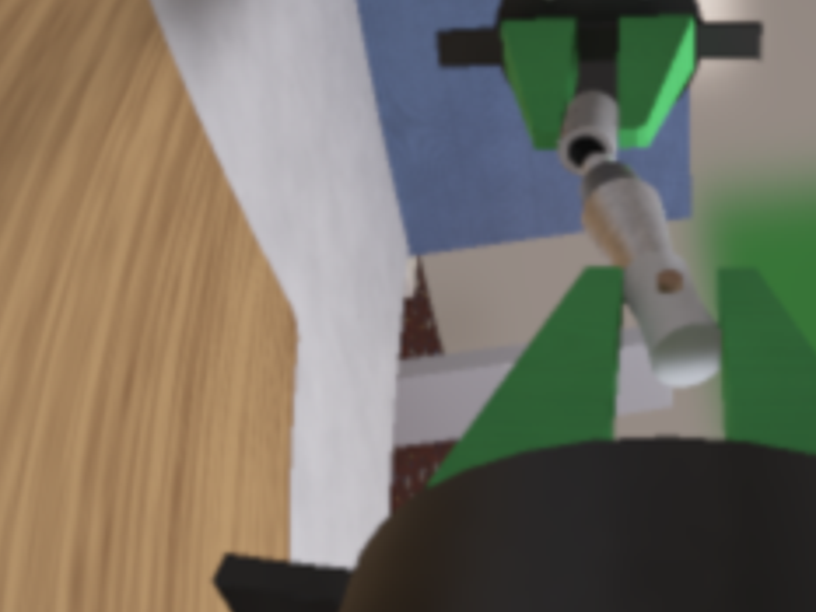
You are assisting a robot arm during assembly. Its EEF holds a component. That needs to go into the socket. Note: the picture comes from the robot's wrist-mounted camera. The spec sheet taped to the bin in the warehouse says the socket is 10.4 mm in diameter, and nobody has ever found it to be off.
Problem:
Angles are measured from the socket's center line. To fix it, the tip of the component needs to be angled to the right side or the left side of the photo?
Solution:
It needs to be angled to the right side.
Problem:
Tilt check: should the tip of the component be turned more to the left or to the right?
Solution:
right
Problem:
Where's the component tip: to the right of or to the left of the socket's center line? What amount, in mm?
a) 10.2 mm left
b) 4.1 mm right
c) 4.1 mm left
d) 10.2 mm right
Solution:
b
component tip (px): (599,168)
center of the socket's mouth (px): (586,152)
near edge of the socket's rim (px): (589,134)
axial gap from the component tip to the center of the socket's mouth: 8.8 mm
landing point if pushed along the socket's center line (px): (601,153)
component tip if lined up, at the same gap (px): (583,167)
